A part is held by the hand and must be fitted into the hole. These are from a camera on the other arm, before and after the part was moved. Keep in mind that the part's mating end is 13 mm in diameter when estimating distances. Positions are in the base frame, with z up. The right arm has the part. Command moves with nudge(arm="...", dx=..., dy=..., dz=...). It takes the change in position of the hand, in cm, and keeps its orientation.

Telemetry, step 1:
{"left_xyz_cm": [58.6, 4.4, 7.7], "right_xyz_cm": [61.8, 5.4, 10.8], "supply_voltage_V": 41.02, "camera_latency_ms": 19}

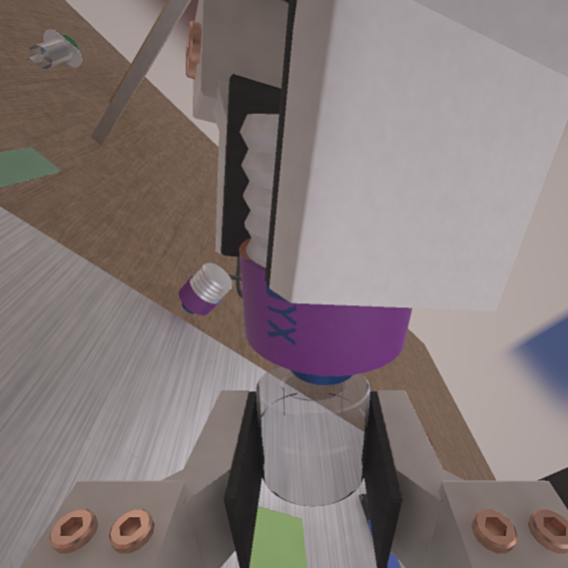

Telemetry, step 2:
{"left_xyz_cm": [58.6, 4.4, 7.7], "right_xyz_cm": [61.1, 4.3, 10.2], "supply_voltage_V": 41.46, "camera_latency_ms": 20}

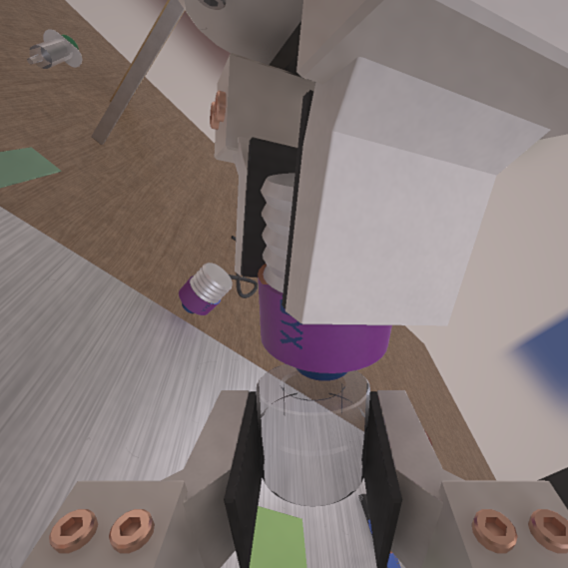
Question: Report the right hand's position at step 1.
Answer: [61.8, 5.4, 10.8]

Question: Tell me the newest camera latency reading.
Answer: 20 ms
